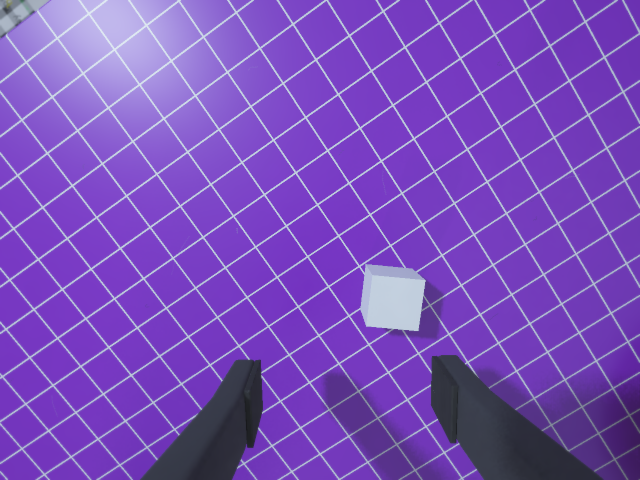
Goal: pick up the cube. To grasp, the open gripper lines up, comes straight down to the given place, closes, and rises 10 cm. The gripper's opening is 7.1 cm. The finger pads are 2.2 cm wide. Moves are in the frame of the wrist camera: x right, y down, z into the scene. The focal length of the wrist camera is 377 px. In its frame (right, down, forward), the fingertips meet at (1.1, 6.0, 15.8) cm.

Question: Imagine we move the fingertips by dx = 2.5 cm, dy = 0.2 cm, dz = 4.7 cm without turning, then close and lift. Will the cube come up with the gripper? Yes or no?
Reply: No

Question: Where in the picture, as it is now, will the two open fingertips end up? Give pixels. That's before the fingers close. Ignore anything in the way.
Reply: (321, 355) and (451, 352)

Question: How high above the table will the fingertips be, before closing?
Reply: 1.4 cm
